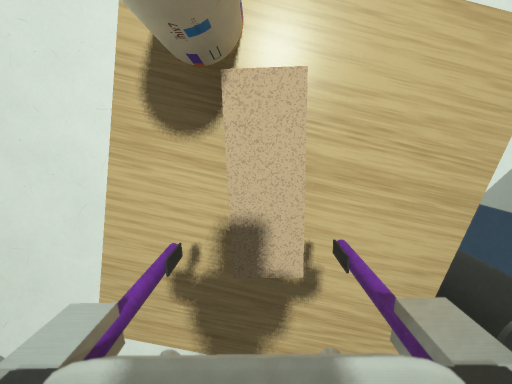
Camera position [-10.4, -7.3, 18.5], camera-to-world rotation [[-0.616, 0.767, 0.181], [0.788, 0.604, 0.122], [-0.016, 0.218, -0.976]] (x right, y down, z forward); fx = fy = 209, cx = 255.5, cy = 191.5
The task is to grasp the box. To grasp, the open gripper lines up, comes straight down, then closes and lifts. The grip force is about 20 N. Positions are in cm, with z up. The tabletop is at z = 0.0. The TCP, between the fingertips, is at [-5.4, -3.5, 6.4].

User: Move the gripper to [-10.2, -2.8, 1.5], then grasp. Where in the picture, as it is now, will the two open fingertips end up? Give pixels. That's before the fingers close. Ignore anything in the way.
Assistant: [242, 183] and [359, 179]

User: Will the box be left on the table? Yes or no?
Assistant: Yes

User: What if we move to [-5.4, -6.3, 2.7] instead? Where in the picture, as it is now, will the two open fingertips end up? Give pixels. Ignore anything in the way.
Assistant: [169, 206] and [289, 203]

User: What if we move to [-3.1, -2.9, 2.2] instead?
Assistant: [190, 248] and [302, 246]

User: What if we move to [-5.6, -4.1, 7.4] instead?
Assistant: [169, 250] and [333, 246]

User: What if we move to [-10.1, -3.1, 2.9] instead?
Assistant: [237, 185] and [364, 181]

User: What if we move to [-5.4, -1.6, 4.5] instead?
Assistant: [213, 252] and [343, 249]

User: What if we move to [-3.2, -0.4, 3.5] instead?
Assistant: [211, 273] and [330, 271]

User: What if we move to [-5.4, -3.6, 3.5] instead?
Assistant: [194, 230] and [318, 227]

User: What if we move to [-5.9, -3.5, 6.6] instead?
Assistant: [185, 246] and [340, 243]
